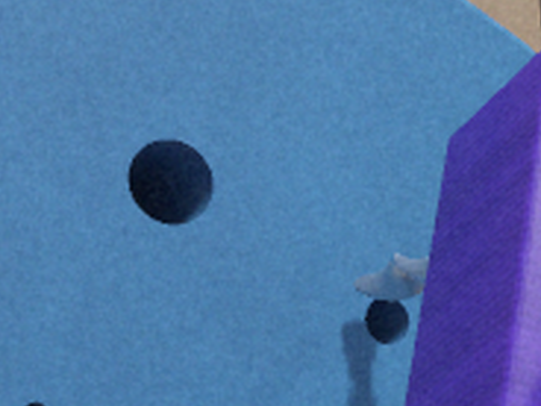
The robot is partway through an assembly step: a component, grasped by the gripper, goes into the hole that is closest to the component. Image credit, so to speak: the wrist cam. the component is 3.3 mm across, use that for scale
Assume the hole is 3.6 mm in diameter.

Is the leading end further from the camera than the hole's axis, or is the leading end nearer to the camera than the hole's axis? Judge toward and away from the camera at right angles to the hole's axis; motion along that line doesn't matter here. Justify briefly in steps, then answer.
Leading end at (374, 283), hole at (387, 320)
Gap along the axis ≈ 2.9 mm
Pushed straight in, it lands at (356, 291)
Its miss has a component of 17.7 px nearer to the camera
Scale that way ≈ 12.06 px/mm
Offset = 17.7 / 12.06 = 1.5 mm
Final answer: nearer

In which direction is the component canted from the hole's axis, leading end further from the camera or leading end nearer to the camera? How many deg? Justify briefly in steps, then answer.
If it were straight, the component would be seen about 29° from end-on
It's seen about 25° from end-on
Its tail end leans 29 - 25 = 4° nearer to the camera, so its leading end points further from the camera
Final answer: further, 4°

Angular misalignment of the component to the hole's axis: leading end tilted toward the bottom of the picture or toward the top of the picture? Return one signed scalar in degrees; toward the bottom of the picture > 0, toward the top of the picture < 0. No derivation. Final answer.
-3
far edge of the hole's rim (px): (407, 312)
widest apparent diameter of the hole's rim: 49 px
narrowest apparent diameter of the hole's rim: 43 px
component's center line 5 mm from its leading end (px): (403, 275)
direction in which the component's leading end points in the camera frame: [-0.52, 0.17, 0.84]
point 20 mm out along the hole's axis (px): (527, 266)
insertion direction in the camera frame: [-0.56, 0.24, 0.79]
